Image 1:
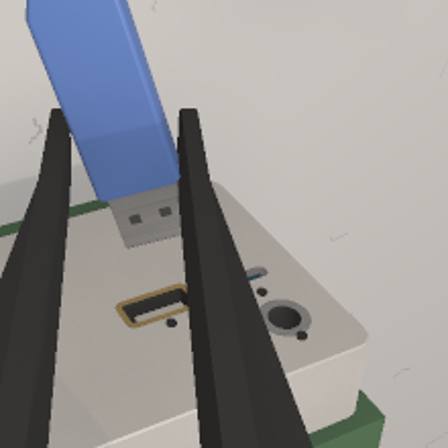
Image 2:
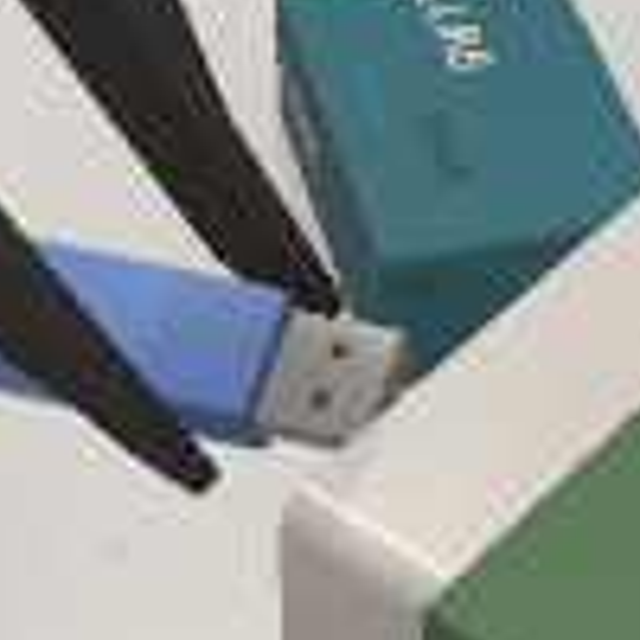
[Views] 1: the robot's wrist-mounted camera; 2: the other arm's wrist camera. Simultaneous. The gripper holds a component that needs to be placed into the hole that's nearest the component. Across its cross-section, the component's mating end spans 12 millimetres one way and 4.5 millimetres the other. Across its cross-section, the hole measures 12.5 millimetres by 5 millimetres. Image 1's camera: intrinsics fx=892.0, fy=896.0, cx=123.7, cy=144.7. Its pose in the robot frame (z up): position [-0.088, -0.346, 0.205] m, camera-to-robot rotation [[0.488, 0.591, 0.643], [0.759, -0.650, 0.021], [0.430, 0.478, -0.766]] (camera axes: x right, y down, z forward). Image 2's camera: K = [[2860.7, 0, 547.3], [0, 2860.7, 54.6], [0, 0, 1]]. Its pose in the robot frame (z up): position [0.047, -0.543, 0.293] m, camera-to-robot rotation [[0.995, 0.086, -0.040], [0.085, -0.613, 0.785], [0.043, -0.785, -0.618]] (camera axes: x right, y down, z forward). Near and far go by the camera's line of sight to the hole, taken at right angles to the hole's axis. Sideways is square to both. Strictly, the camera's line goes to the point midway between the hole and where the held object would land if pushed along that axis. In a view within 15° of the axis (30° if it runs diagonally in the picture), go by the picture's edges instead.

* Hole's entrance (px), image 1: (157, 305)
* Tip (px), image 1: (159, 233)
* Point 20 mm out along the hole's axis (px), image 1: (159, 216)
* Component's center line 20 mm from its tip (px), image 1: (124, 138)
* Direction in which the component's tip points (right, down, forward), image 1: [0.30, 0.81, 0.50]
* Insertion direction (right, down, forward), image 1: [0.00, 0.85, 0.53]
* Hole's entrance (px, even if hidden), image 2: (523, 475)
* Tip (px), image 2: (390, 396)
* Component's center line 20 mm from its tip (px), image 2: (207, 356)
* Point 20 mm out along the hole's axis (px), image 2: (360, 377)
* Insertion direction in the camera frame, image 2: [0.79, 0.40, -0.46]
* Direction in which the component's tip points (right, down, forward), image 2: [0.93, 0.16, -0.35]
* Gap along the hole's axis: 16.3 mm
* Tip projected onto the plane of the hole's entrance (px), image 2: (523, 476)
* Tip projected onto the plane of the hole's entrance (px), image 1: (157, 304)
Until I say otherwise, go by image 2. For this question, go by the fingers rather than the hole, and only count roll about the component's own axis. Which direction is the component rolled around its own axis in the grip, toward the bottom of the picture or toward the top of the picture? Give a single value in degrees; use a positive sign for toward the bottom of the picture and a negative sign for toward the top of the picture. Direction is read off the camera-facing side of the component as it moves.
-0.2
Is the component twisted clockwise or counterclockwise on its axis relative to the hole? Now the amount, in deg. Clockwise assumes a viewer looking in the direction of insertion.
25.3 degrees clockwise
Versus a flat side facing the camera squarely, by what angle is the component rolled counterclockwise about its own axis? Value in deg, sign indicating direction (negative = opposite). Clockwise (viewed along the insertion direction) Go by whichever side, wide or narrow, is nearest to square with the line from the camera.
20.0
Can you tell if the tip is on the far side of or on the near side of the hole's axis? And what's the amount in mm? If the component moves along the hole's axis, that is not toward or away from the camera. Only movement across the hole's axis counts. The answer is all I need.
0.2 mm to the far side
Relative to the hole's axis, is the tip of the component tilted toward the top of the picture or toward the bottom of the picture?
Up
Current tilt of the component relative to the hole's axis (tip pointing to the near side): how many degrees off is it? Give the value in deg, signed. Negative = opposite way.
-3.7
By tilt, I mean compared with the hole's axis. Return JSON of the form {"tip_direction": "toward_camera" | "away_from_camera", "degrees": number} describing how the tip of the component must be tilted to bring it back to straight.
{"tip_direction": "toward_camera", "degrees": 3.7}
